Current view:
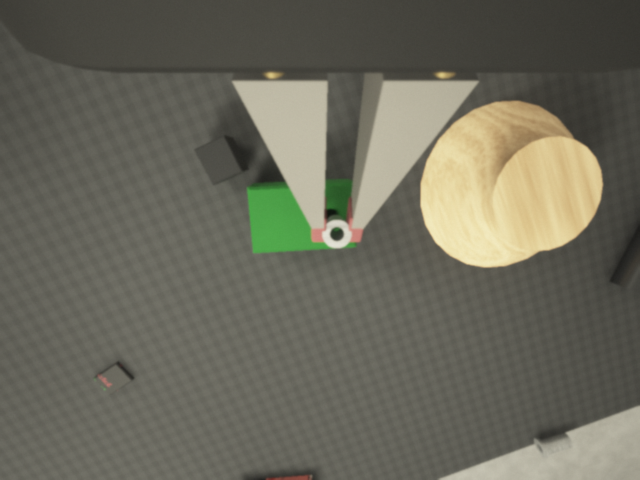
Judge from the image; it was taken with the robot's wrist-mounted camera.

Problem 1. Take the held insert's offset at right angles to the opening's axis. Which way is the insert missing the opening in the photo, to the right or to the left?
It's missing it to the right.

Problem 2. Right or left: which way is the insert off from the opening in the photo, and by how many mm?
Right, 2 mm

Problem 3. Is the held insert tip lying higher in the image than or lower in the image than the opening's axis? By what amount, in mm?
2 mm lower

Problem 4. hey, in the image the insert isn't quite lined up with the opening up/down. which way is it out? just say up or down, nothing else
down

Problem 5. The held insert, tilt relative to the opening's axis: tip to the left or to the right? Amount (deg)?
5.0 deg right

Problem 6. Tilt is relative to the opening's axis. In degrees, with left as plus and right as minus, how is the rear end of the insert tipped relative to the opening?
+5.0°
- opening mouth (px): (330, 218)
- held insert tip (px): (335, 224)
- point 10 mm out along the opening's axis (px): (332, 222)
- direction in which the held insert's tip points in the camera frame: [0.02, -0.25, 0.97]
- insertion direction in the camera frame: [-0.07, -0.24, 0.97]

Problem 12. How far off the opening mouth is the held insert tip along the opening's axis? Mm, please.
Hard to tell when looking along the axis: probably 0 to 14 mm. A look from the side would help.
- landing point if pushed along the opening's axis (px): (335, 223)
